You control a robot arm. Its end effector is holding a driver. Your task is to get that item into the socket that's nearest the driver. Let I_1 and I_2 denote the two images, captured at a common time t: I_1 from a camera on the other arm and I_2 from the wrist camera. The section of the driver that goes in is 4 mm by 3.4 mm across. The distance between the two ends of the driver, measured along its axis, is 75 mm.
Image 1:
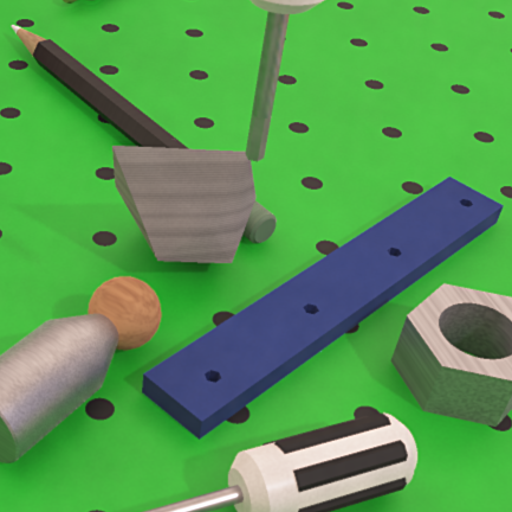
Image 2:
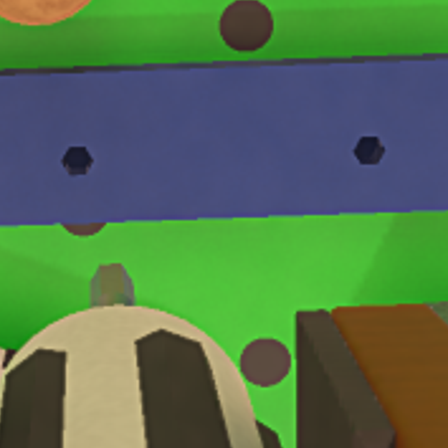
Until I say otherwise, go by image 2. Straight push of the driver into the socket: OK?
Not yet. Move the driver 3.4 mm to the left and 1.3 mm toward the bottom of the picture. Then push it straight in.
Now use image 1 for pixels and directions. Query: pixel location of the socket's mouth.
(213, 376)
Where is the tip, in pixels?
(254, 157)
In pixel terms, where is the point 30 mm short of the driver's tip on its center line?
(278, 14)
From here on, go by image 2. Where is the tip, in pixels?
(111, 281)
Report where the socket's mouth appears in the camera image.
(77, 161)
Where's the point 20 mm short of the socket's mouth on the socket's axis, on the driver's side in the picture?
(76, 194)
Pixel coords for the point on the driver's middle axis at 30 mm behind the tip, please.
(118, 401)
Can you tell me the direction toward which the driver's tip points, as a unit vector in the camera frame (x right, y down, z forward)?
[0.00, -0.19, 0.98]
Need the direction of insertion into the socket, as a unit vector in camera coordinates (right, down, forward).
[0.00, -0.19, 0.98]
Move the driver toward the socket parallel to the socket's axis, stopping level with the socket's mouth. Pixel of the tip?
(102, 151)
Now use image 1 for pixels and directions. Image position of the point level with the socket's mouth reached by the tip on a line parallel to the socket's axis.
(218, 367)
